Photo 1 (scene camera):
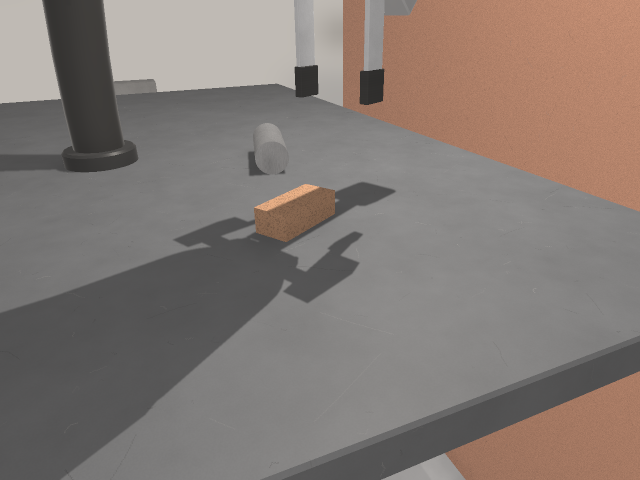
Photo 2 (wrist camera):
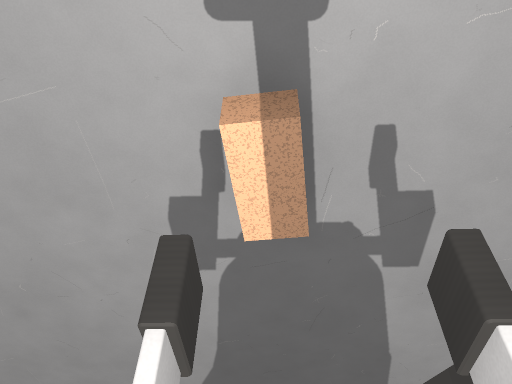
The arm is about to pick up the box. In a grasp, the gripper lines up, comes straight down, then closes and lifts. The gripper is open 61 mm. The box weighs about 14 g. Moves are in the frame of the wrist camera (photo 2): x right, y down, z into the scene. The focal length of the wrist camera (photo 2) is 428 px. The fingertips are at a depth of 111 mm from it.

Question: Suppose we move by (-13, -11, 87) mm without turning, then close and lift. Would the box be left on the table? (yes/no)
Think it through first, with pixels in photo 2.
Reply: Open fingertips: (194, 208) and (326, 205)
Their height above the table: 31 mm
Way in: clear.
Between the pads: nothing. They close 8 mm short of it.
Answer: yes

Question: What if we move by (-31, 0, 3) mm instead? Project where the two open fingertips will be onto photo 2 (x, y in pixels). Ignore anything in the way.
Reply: (85, 261) and (313, 257)

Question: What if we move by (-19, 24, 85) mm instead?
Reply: (182, 284) and (315, 282)

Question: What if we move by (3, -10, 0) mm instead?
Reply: (211, 226) and (448, 221)
